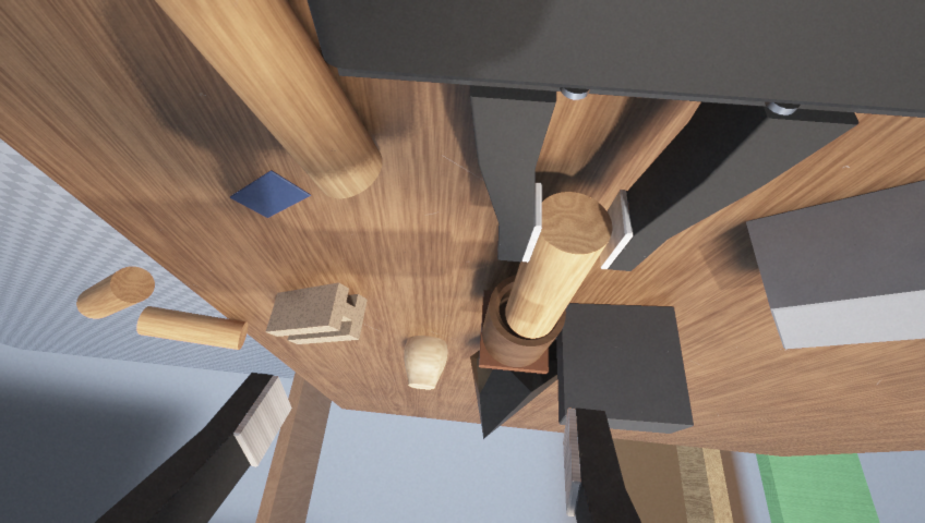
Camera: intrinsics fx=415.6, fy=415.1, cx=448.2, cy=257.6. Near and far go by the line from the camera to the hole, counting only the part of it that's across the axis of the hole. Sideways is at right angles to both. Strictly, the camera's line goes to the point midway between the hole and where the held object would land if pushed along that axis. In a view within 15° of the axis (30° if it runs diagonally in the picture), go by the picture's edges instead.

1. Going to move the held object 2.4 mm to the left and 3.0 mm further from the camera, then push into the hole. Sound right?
Yes. It's already straight, so go ahead.
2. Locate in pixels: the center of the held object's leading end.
[530, 313]
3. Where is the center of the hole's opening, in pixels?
[527, 308]
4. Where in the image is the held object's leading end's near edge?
[519, 334]
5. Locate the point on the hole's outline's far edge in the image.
[538, 286]
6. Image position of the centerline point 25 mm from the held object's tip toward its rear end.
[541, 291]
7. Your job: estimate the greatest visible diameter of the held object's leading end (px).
52
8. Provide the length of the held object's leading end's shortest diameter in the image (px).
45
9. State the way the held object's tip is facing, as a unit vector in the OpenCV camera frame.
[-0.01, 0.50, 0.87]
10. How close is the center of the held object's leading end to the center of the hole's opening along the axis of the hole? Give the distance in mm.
3.3 mm
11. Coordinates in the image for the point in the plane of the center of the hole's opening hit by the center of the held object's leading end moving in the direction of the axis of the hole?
[529, 316]
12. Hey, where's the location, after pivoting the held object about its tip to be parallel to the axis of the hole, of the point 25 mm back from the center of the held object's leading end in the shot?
[541, 293]
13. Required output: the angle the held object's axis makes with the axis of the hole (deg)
2
